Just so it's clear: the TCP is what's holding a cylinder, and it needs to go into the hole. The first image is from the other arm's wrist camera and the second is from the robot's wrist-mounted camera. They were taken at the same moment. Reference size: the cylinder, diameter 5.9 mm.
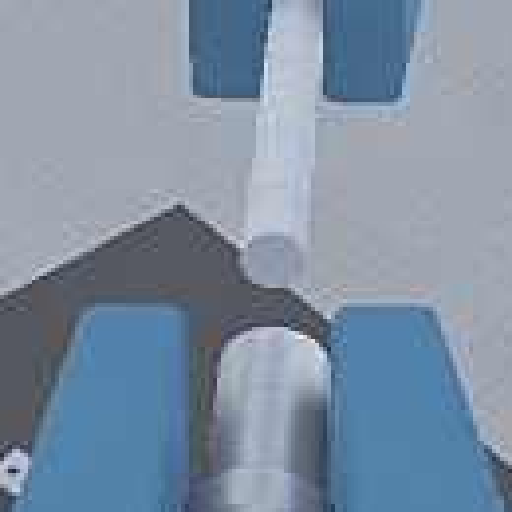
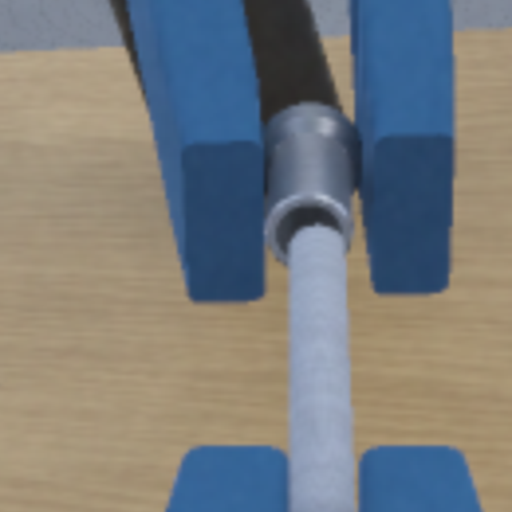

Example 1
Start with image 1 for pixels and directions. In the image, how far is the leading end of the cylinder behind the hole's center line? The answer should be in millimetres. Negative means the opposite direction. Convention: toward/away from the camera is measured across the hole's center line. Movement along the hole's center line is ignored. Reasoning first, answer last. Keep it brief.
Image 1: tip at (273, 260), hole at (275, 366)
Image 2: tip at (317, 248), hole at (309, 234)
Let g be the gap along the axis, d the offset away from image 1's camera, and s the offset to the right in image 1
s ≈ -1.2 mm
In image 1 it looks 9.5 mm out along the axis: 0.68 g - 0.73 d = 9.5
In image 2 it looks 1.5 mm out along the axis: 0.44 g + 0.89 d + 0.09 s = 1.5
Solving: g = 10.4 mm, d = -3.3 mm
Answer: -3.3
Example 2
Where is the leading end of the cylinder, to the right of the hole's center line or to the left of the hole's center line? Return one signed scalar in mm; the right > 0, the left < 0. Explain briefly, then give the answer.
Tip at (273, 260), hole at (275, 366)
Gap along the axis ≈ 10.4 mm
Pushed straight in, it lands at (264, 336)
Its miss has a component of 13.7 px to the left
Scale that way ≈ 11.36 px/mm
Offset = 13.7 / 11.36 = 1.2 mm
Answer: -1.2
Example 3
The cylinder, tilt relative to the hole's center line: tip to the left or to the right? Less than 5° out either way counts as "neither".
neither
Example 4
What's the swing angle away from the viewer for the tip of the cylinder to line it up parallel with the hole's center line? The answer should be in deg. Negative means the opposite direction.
6
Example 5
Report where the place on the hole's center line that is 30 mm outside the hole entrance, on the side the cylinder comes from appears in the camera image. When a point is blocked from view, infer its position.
(295, 161)
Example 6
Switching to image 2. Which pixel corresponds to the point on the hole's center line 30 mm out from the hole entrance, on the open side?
(306, 368)
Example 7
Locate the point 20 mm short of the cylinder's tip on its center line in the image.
(319, 359)
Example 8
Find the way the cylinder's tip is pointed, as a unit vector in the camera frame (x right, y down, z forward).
[-0.02, -0.50, 0.87]
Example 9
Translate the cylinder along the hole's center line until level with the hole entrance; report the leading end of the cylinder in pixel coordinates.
(317, 207)
